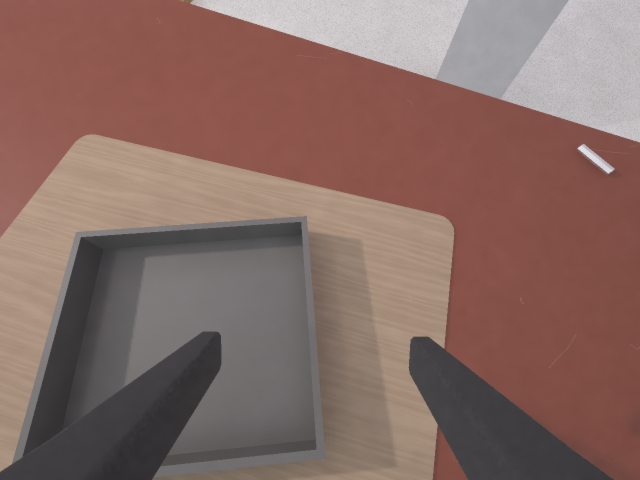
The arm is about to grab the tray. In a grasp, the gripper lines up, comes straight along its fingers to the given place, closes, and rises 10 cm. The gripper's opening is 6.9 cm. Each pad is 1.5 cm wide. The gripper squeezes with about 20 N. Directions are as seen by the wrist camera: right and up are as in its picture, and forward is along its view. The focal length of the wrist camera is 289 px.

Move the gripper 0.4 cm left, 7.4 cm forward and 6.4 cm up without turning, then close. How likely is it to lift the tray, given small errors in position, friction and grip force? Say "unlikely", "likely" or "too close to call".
unlikely

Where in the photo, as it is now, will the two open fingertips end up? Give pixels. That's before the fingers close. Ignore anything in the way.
(255, 201) and (366, 204)

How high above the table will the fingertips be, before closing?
3.9 cm

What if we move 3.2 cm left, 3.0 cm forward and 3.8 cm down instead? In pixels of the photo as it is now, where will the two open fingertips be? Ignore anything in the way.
(175, 405) and (322, 408)

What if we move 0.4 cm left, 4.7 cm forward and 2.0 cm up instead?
(243, 278) and (374, 281)
